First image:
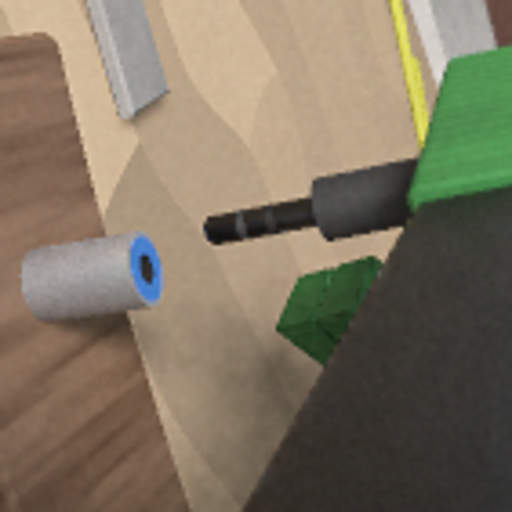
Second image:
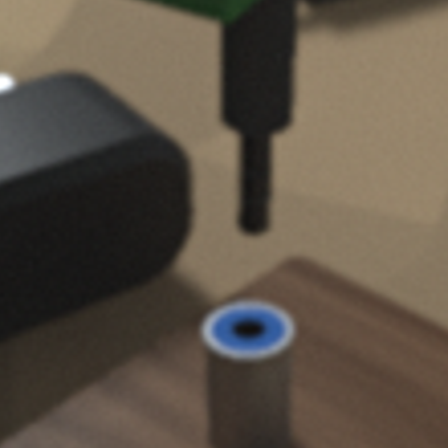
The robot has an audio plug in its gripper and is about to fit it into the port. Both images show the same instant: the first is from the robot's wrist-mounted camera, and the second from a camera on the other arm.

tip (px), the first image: (207, 231)
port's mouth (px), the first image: (146, 268)
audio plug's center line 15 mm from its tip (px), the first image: (330, 208)
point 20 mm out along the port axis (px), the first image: (300, 241)
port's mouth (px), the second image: (248, 329)
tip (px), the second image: (253, 229)
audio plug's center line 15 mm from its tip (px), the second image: (256, 108)
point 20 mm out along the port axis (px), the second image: (247, 171)
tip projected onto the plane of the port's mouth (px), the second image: (254, 306)
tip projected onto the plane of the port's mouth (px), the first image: (130, 245)
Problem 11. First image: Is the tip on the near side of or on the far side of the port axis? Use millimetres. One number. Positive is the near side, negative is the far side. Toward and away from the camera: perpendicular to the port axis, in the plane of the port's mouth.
2.8
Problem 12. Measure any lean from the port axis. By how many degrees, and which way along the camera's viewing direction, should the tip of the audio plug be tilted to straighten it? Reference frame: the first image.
2° away from the camera
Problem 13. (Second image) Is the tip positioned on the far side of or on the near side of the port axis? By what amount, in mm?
4.1 mm to the far side
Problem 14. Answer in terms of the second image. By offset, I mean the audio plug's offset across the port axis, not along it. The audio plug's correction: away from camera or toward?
Toward the camera.
